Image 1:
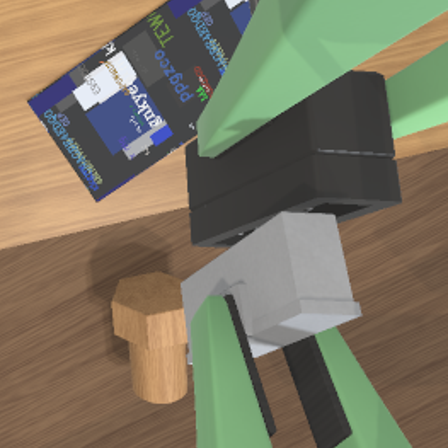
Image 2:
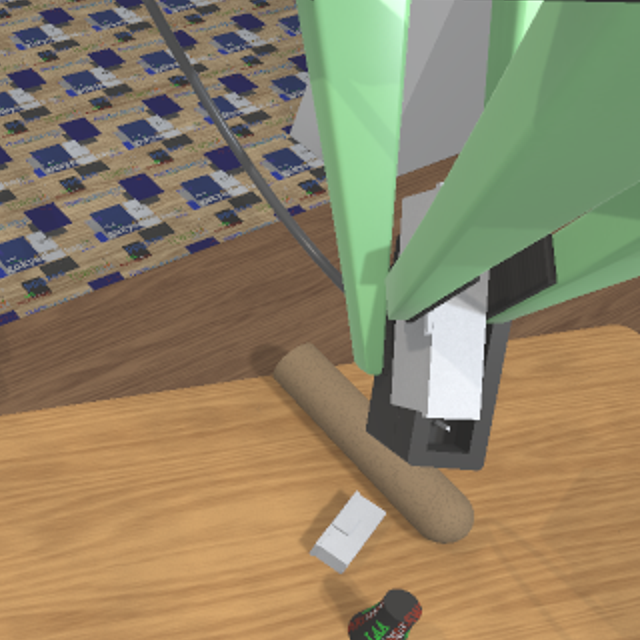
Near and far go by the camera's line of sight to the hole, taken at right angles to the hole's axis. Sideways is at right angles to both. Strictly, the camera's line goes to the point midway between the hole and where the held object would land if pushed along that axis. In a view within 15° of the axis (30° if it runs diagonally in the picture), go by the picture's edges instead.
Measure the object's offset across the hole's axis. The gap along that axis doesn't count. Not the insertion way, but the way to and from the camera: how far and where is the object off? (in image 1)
17.4 mm too close to the camera
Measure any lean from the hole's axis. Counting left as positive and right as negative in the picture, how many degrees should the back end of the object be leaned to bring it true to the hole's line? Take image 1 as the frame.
4°
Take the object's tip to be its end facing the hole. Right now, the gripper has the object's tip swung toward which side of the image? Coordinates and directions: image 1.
Left
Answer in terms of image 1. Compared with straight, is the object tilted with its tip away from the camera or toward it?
It's tilted with its tip away from the camera.
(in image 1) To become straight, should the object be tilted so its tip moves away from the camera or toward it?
It should be tilted so its tip moves toward the camera.
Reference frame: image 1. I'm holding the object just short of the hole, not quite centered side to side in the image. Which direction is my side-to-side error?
Leftward.
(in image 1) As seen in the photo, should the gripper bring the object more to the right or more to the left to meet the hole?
It should bring it more to the right.
